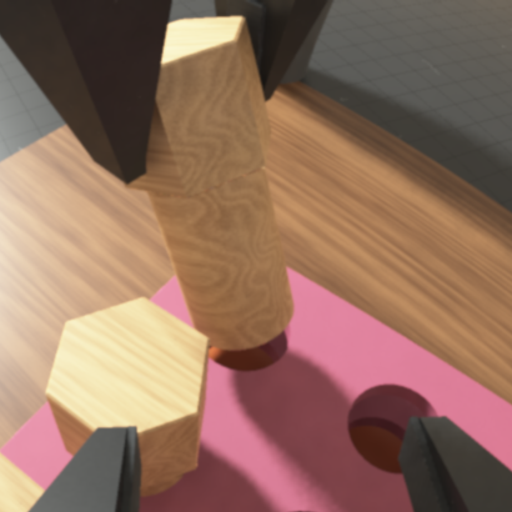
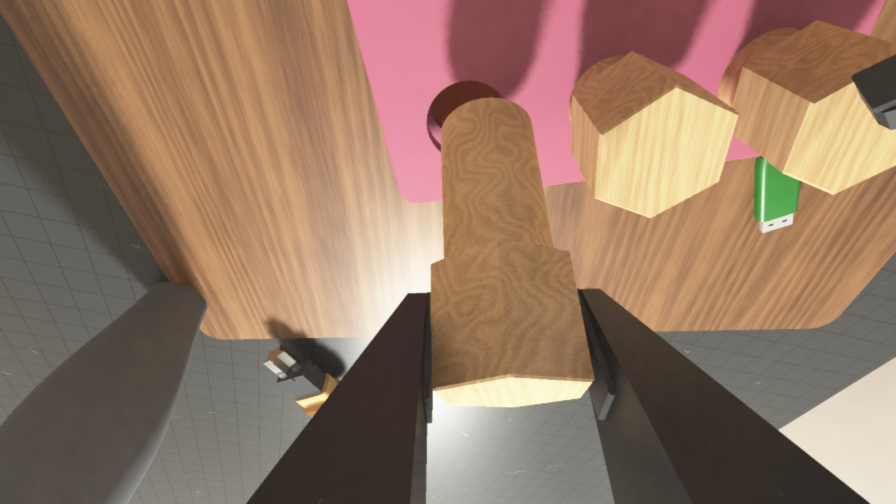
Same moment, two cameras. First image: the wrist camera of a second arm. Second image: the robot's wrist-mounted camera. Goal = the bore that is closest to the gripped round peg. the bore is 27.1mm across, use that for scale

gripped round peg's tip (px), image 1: [244, 320]
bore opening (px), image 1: [243, 330]
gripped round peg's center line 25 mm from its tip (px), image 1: [223, 241]
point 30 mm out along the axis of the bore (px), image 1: [253, 260]
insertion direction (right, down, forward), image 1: [-0.01, 0.53, 0.85]
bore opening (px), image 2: [468, 123]
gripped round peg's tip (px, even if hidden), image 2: [485, 129]
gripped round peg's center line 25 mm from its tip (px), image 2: [492, 198]
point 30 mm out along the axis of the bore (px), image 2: [472, 168]
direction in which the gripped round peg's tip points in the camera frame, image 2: [-0.03, -0.88, 0.48]
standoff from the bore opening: 12.9 mm
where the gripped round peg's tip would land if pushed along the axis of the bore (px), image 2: [482, 113]
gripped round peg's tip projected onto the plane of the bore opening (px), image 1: [241, 347]
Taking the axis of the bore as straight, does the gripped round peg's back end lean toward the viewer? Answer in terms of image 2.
no
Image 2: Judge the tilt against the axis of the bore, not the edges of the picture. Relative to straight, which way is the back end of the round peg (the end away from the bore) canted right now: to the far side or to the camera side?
Far side
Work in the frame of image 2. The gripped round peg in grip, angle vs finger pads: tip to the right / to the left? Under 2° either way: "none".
none
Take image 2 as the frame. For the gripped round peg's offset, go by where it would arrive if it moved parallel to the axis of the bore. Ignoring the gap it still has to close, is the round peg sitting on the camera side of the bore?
Yes
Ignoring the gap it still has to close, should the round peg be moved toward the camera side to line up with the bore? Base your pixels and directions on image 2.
No
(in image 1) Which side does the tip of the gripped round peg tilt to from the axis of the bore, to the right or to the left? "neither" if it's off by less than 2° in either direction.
right
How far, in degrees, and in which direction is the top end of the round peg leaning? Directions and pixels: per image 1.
18° to the left
